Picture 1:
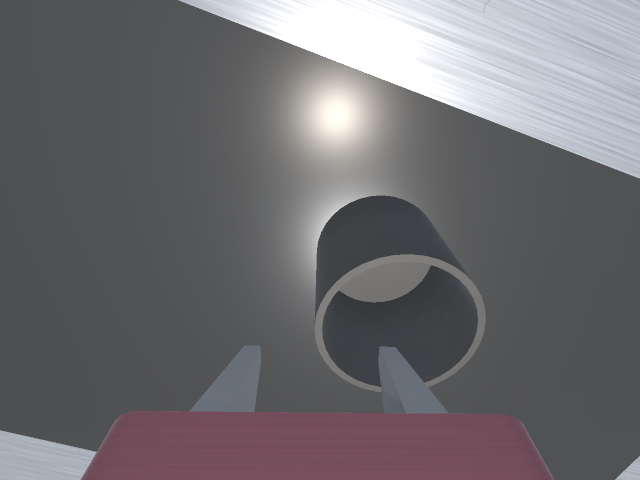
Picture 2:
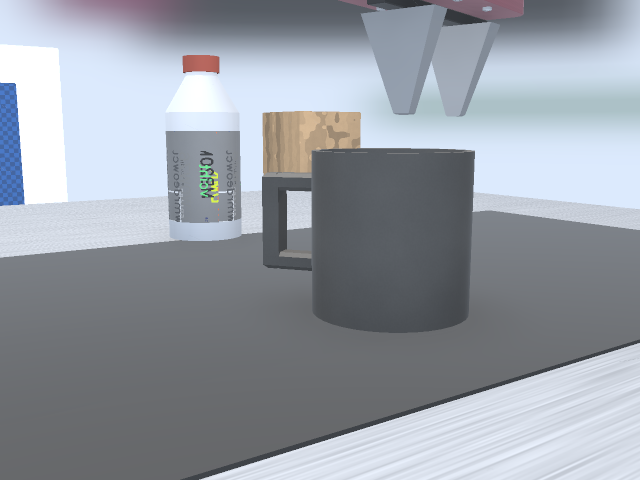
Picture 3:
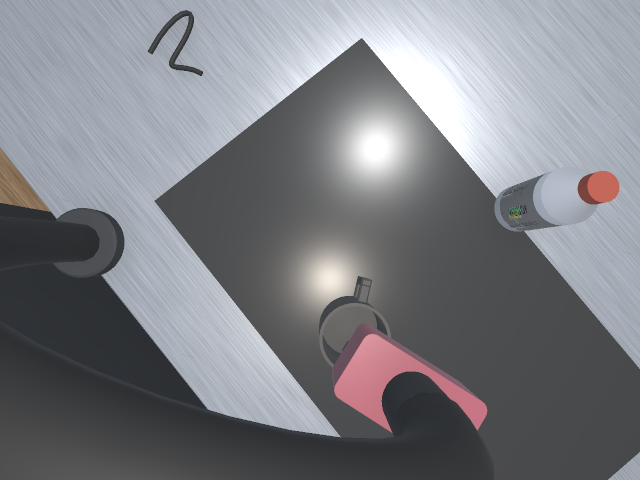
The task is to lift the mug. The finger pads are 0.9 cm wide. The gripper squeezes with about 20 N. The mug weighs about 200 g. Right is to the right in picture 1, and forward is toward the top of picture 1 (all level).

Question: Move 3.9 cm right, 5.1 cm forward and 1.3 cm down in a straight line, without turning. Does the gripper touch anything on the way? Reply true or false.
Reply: false
